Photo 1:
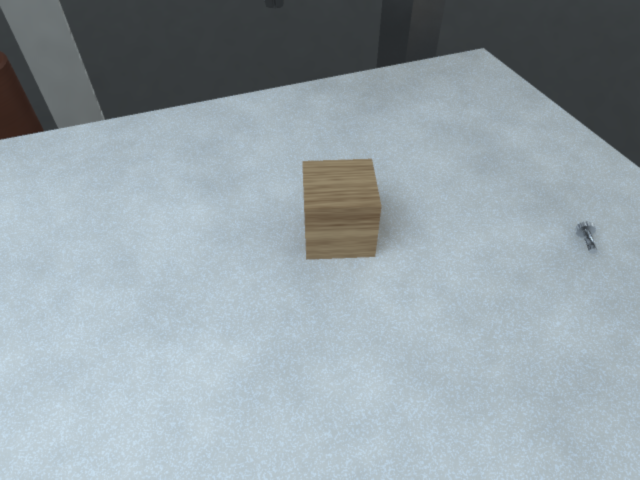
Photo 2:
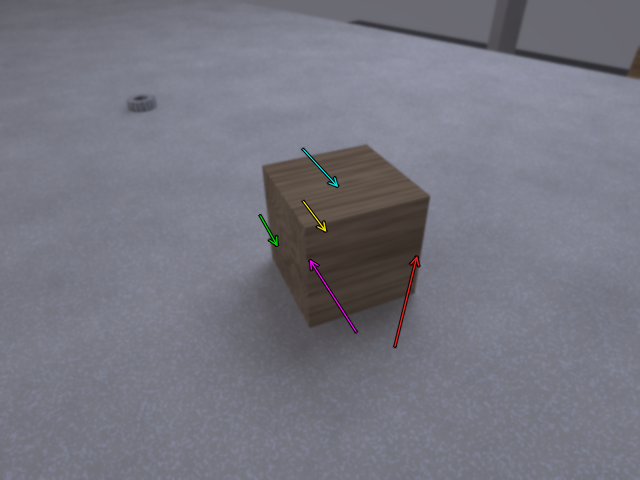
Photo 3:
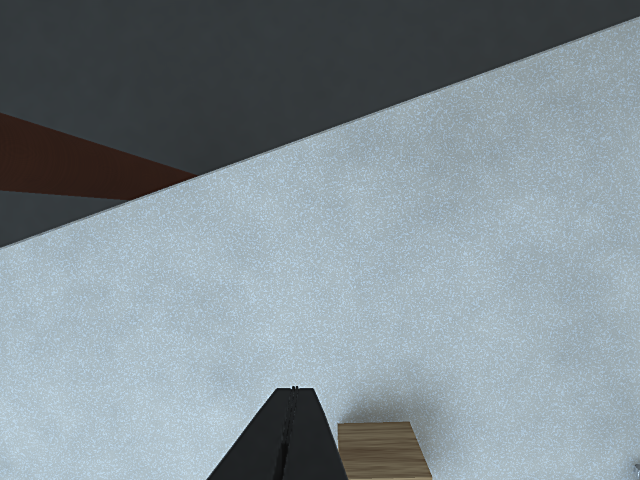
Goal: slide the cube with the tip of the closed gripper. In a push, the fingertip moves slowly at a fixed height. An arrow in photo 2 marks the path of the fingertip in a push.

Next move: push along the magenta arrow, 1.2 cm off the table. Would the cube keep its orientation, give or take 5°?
No

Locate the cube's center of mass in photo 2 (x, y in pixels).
[339, 230]
